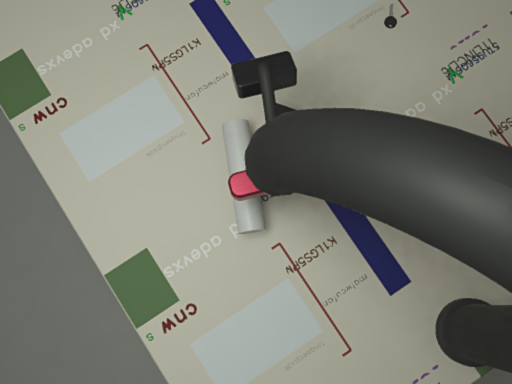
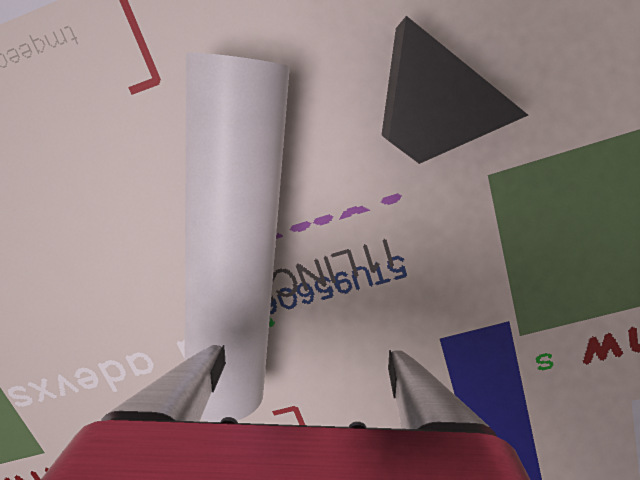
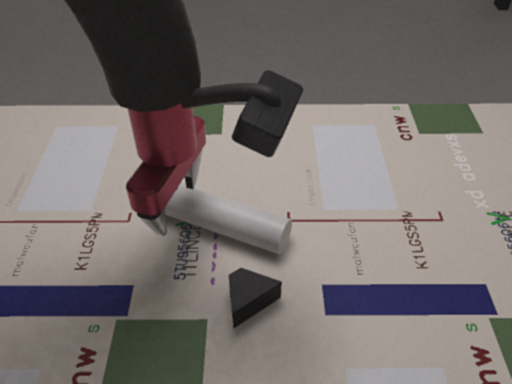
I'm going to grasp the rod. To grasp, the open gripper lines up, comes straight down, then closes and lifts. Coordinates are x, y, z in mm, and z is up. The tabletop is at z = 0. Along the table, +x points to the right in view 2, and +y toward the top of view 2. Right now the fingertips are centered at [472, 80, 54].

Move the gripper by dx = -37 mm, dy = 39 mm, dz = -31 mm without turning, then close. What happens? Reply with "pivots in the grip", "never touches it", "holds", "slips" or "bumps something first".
holds
